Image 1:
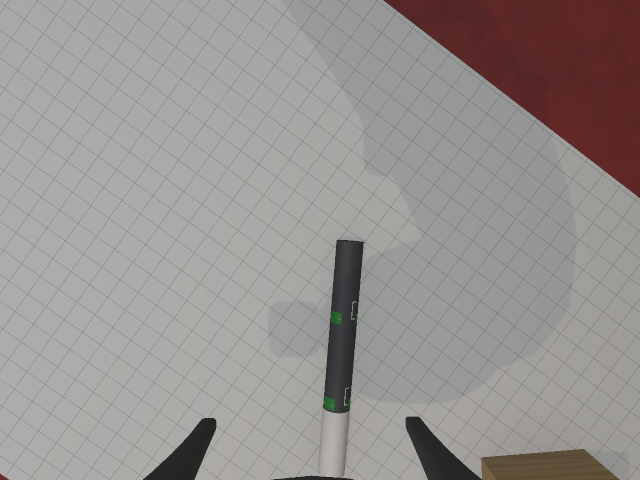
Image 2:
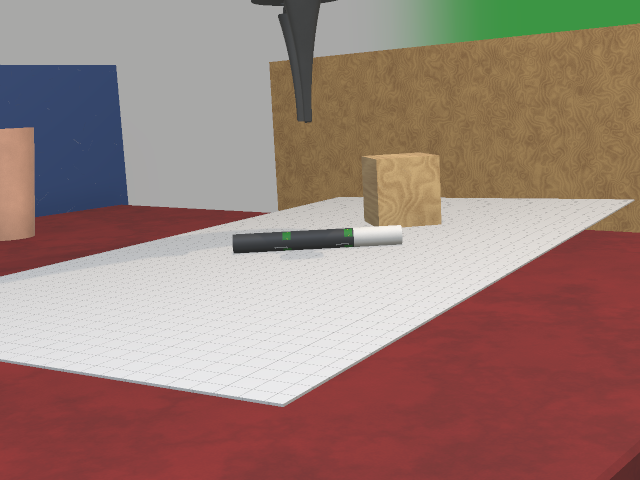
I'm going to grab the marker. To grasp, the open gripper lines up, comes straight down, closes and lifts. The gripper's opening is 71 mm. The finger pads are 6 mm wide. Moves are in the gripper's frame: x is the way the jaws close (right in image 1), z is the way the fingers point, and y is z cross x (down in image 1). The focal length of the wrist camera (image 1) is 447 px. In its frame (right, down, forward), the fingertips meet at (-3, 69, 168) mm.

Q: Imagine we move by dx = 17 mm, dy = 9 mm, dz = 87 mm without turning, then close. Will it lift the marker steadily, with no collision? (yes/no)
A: no

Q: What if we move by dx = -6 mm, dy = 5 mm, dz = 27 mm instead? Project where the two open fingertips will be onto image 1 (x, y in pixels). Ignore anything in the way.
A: (216, 406) and (379, 404)

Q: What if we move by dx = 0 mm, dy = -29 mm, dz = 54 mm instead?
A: (238, 316) and (382, 315)

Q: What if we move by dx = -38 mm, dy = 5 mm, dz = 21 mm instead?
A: (135, 412) and (304, 410)

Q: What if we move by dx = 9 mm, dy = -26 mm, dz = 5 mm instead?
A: (240, 350) and (425, 349)

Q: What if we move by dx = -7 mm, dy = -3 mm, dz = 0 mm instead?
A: (196, 415) and (386, 413)

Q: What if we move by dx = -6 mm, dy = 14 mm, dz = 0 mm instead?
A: (202, 460) and (390, 458)
